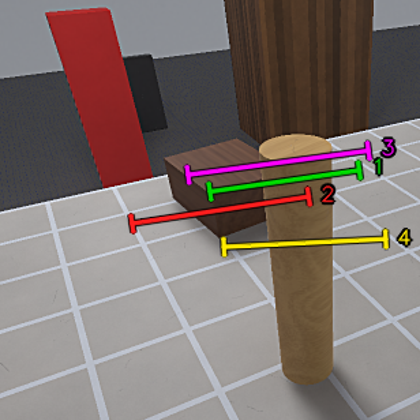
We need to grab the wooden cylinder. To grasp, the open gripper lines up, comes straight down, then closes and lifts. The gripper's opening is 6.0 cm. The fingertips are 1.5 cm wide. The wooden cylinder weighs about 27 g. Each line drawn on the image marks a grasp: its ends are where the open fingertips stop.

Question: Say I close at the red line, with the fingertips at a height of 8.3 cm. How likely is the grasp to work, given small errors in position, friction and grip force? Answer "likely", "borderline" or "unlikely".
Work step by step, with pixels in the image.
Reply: Open fingertips: [132, 223] and [308, 196]
Way in: a finger hits the wooden cylinder at [302, 137].
Answer: unlikely
